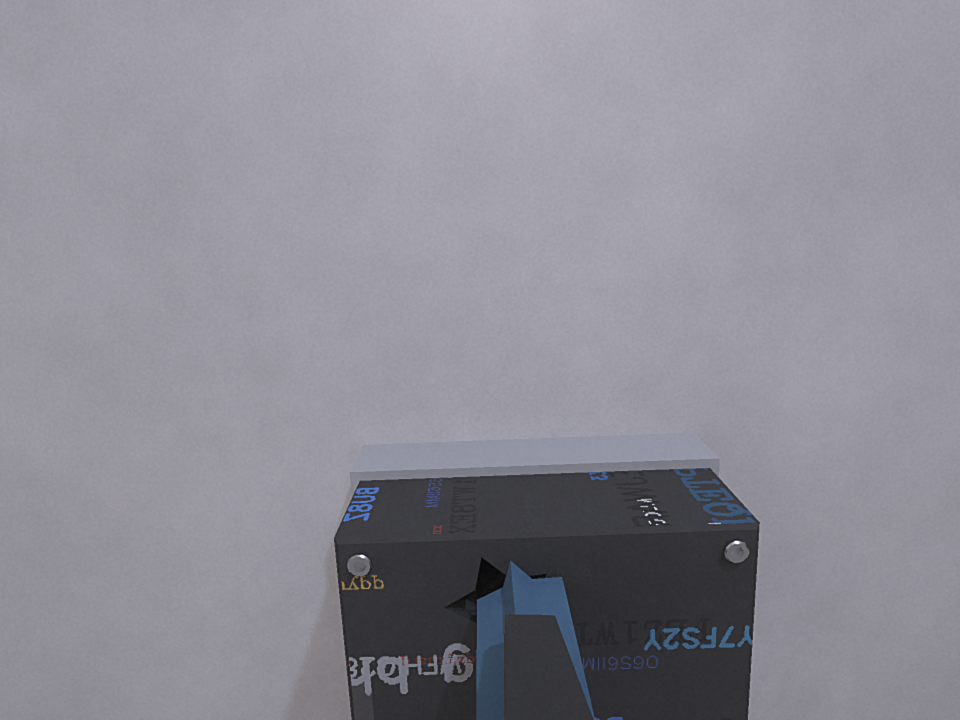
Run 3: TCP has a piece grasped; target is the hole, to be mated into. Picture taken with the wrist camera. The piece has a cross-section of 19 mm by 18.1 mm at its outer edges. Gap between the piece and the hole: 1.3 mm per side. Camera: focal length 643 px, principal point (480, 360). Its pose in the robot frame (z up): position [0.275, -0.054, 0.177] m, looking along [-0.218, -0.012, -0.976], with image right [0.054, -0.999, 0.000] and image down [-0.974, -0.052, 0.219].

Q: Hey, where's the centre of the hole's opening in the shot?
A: (501, 605)
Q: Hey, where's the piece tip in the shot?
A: (523, 599)
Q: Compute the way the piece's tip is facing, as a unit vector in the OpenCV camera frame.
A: [0.00, -0.21, 0.98]
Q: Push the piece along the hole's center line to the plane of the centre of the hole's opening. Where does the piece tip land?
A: (523, 598)
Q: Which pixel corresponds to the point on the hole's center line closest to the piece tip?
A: (501, 606)
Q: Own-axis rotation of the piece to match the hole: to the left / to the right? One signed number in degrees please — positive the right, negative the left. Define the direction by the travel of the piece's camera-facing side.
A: -3
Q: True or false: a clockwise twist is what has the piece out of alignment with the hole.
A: True
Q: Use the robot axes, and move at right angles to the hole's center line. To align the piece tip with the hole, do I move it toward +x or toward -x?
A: -x
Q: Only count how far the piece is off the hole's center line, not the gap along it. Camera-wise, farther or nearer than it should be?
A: Nearer
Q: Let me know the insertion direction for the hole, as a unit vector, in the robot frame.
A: [0.00, 0.00, -1.00]
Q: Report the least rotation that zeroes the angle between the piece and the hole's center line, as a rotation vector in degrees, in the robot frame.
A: [0, 0, 0]
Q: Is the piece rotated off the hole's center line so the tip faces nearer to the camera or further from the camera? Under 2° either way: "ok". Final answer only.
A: ok
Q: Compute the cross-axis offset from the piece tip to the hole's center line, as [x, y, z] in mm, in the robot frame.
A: [-2.0, 4.6, 0.0]
